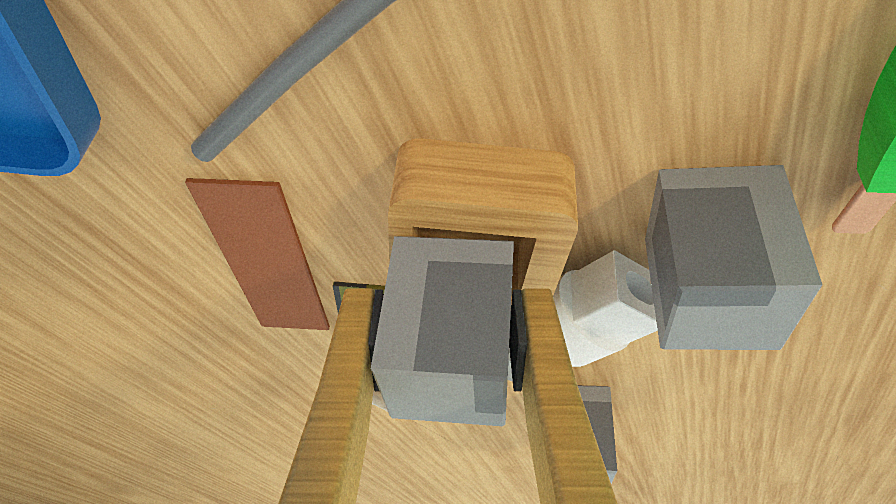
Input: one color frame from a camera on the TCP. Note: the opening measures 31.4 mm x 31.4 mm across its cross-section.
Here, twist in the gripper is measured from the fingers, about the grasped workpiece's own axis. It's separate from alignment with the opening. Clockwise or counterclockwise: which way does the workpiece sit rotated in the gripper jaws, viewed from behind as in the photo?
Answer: Counterclockwise

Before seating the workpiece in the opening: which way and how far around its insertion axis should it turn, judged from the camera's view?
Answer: clockwise 6.9°

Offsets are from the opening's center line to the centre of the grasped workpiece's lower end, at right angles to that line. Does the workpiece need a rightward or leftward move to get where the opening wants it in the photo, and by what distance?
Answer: Rightward, 3.4 mm
